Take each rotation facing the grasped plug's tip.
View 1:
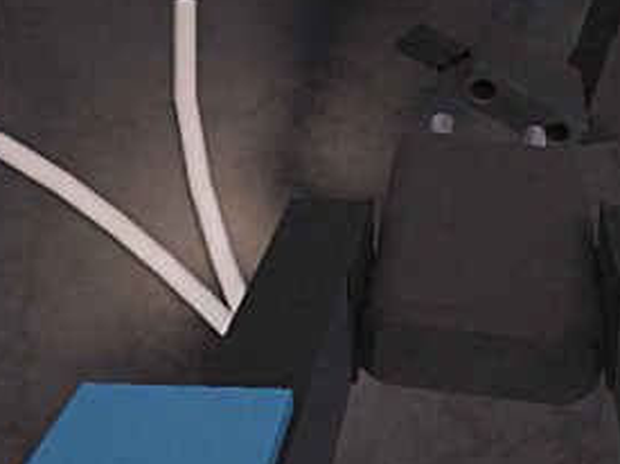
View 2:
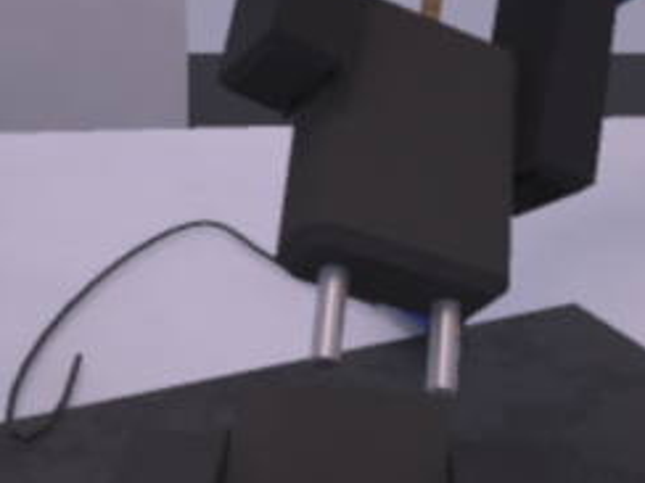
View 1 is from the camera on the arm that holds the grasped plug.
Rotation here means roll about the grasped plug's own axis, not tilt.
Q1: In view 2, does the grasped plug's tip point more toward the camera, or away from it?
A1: Toward
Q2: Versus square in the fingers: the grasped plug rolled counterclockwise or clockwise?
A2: Counterclockwise
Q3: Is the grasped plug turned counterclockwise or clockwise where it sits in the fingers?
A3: Counterclockwise
